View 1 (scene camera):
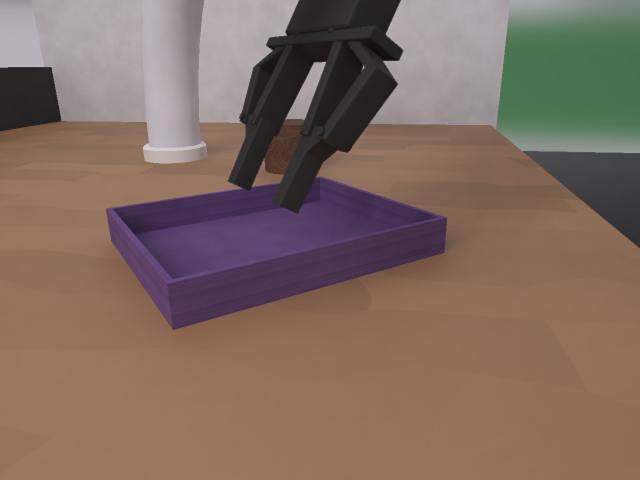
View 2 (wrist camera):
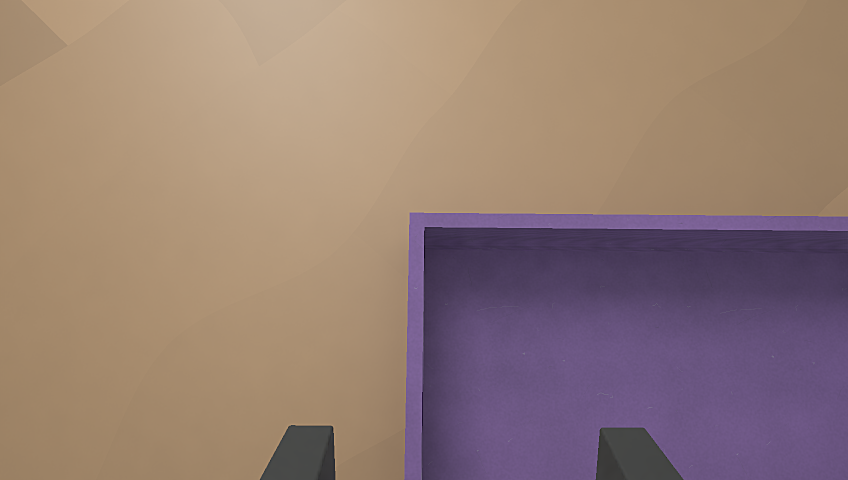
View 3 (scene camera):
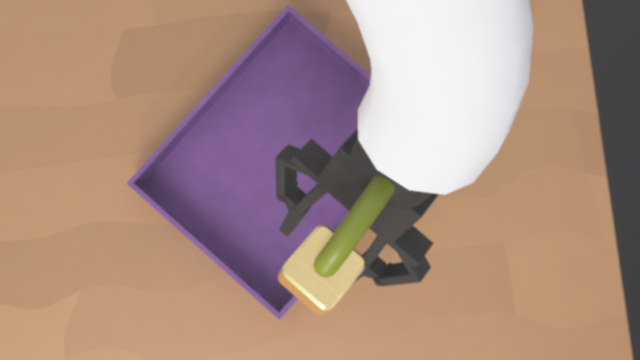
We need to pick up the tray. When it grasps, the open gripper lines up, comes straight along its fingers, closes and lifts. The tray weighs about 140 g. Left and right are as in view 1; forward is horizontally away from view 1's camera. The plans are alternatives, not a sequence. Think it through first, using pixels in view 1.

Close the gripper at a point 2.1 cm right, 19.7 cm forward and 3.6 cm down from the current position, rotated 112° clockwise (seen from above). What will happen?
Open fingertips: [281, 181] and [332, 179]
Their height above the table: 2.3 cm
Way in: clear.
The fingers overlap it by 0.7 cm from their tips.
They meet a corner or a slope.
That's too steep for friction to hold.
Answer: It slips out as the fingers close.

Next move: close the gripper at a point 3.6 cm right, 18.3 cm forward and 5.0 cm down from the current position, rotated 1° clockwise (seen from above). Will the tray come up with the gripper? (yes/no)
Open fingertips: [309, 192] and [337, 203]
Their height above the table: 0.9 cm
Way in: a finger hits the tray at [350, 186].
Answer: no

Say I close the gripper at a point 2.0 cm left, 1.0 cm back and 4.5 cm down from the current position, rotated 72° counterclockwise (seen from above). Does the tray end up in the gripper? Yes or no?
Open fingertips: [181, 284] and [268, 274]
Their height above the table: 1.4 cm
Way in: a finger hits the tray at [282, 258].
Answer: No

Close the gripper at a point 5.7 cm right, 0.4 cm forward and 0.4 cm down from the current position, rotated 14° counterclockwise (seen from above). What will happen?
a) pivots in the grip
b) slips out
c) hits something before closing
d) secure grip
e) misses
Open fingertips: [330, 194] and [398, 208]
Their height above the table: 5.5 cm
Way in: clear.
Between the pads: nothing. They close 3.0 cm short of it.
Answer: e

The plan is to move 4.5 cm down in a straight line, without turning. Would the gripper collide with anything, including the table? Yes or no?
Path of the gripper's tip: [259, 196] to [263, 270]
Height above the table: 5.9 cm to 1.5 cm
Nothing is in the way.
Answer: No

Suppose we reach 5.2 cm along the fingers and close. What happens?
Open fingertips: [206, 267] and [240, 297]
Their height above the table: 1.4 cm
Way in: clear.
The fingers overlap it by 1.7 cm from their tips.
Width at the pads: 0.4 cm
Once gripped, the pads press on it head-on.
Weight: about 140 g
Center of mass: [270, 237]
The pads can hold that.
Answer: It's held firmly, and lifts cleanly.

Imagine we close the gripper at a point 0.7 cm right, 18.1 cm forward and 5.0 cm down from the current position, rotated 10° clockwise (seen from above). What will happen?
Open fingertips: [283, 192] and [301, 204]
Their height above the table: 1.0 cm
Way in: clear.
The fingers overlap it by 2.1 cm from their tips.
Width at the pads: 0.6 cm
Once gripped, the pads press on it head-on.
Weight: about 140 g
Center of mass: [270, 237]
The pads can hold that.
Answer: It's held firmly, and lifts cleanly.

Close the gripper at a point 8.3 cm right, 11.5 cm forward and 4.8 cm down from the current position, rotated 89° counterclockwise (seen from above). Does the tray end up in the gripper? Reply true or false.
Open fingertips: [357, 221] and [405, 212]
Their height above the table: 1.1 cm
Way in: clear.
The fingers overlap it by 2.0 cm from their tips.
Width at the pads: 0.3 cm
Once gripped, the pads press on it head-on.
Weight: about 140 g
Center of mass: [270, 237]
The pads can hold that.
Answer: true
